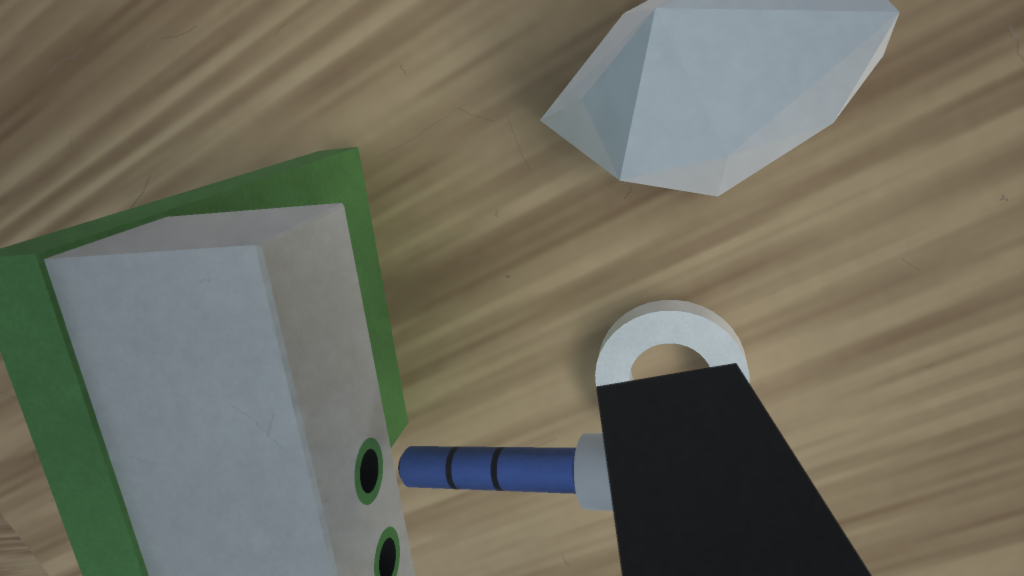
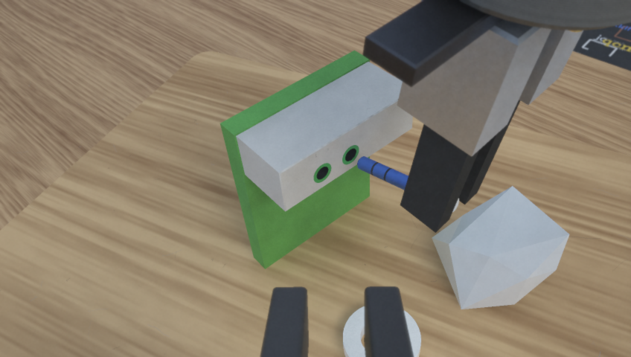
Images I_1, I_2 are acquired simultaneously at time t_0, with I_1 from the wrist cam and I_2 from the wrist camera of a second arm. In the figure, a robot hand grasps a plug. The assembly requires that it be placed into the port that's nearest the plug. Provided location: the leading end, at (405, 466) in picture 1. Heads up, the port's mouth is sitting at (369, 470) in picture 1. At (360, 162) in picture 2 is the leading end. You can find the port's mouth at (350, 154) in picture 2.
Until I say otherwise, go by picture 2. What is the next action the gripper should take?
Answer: Swing the plug's tail end 10 degrees toward the bottom of the picture and 5 degrees to the far side, pivoting on its leading end. Shift the plug 0.8 mm to the near side. Then guide it straight in.
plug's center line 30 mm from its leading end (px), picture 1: (586, 470)
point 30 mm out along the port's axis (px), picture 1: (554, 474)
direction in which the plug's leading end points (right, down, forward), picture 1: [-0.91, 0.08, 0.41]
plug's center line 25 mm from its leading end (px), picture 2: (403, 181)
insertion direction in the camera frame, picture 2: [-0.64, -0.52, 0.57]
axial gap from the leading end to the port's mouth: 6.1 mm
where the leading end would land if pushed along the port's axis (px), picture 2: (351, 155)
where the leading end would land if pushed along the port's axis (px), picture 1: (370, 465)
